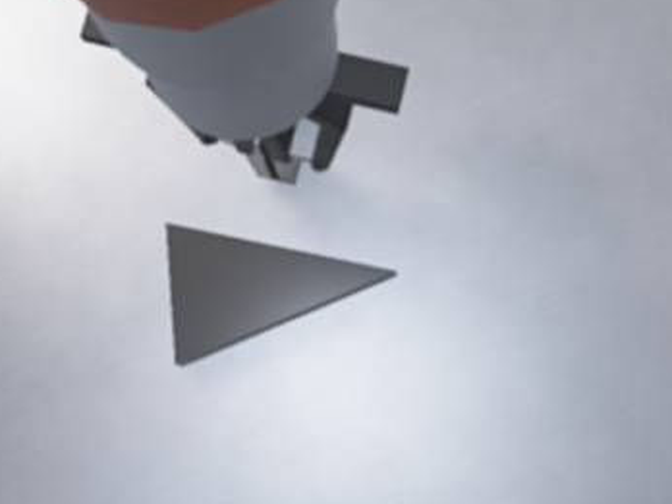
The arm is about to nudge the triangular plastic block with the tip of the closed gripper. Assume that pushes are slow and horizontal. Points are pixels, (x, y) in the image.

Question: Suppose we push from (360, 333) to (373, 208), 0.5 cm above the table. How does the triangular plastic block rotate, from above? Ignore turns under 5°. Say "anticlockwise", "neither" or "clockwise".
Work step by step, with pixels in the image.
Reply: In the image, it goes mostly up.
The center of mass is at (248, 288).
The push's line passes right of the center of mass.
Pushing up, right of the center of mass, turns it counterclockwise.
Answer: anticlockwise
